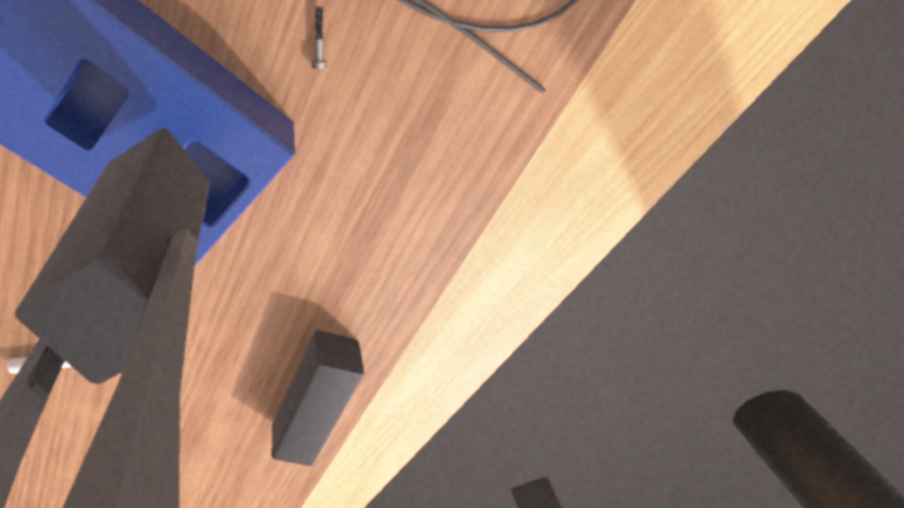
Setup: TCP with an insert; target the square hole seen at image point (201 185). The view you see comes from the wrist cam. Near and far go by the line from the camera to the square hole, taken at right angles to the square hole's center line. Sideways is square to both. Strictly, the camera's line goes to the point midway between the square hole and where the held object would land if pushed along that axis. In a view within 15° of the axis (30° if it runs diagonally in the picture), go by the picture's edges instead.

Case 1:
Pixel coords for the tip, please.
(158, 175)
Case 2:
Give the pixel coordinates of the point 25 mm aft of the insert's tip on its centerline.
(147, 203)
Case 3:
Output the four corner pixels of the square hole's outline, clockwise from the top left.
(192, 138), (251, 181), (210, 228), (152, 190)
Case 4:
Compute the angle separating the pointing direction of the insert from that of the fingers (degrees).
3
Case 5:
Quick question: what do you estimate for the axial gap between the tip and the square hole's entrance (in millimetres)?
22.1
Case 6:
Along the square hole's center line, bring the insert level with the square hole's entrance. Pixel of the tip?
(168, 153)
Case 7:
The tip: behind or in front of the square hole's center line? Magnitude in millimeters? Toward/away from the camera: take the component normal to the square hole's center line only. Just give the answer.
9.6 mm in front
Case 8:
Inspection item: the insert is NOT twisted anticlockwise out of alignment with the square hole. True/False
True
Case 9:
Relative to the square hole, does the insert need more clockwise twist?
No.
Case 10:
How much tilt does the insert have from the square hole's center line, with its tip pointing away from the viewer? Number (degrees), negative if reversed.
+3
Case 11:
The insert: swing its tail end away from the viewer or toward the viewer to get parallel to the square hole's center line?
away
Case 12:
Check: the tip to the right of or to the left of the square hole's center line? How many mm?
18.4 mm left
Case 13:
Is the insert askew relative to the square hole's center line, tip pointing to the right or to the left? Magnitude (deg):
1 deg left
